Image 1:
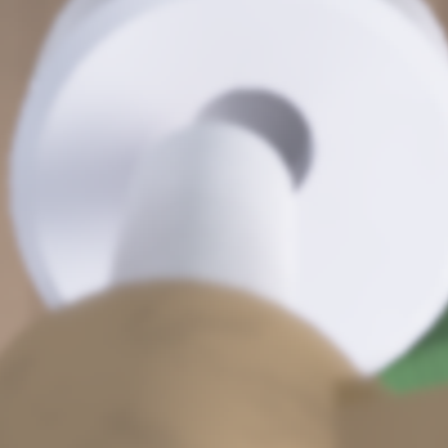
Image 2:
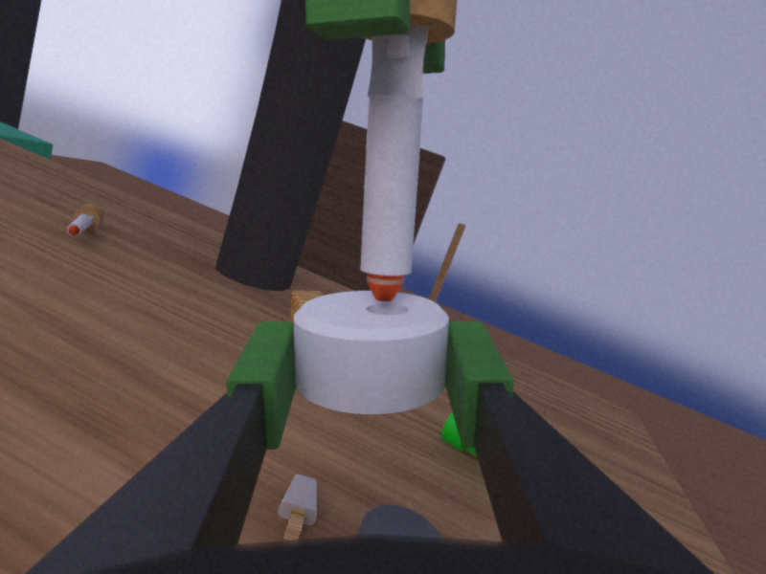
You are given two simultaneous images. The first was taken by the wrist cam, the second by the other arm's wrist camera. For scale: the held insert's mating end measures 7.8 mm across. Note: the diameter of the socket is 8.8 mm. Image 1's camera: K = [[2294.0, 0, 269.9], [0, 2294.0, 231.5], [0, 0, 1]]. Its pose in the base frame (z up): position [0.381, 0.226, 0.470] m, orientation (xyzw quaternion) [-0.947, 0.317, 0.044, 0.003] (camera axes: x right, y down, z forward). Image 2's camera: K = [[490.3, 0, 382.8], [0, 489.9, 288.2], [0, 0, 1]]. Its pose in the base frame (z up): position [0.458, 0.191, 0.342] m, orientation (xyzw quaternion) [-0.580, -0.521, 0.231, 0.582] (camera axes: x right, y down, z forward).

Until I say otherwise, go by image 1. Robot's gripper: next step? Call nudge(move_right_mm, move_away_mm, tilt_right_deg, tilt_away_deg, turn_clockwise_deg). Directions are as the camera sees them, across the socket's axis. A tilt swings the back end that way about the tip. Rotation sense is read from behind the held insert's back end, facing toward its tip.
nudge(2.4, -1.5, 1, 2, 0)
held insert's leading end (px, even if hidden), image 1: (213, 175)
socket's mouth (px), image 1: (250, 149)
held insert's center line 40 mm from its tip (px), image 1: (187, 394)
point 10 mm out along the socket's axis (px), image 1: (250, 196)
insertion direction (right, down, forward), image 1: [-0.01, -0.33, 0.94]
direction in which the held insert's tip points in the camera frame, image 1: [0.01, -0.30, 0.95]
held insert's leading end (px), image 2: (384, 299)
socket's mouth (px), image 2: (387, 309)
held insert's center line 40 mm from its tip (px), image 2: (395, 98)
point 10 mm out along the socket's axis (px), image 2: (388, 261)
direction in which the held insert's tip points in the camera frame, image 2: [-0.06, 0.97, 0.23]
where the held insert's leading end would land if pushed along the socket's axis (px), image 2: (383, 305)
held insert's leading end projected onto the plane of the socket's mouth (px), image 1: (214, 169)
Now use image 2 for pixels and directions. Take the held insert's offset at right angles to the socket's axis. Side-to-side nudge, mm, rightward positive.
0.7 mm
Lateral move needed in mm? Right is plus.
0.7 mm
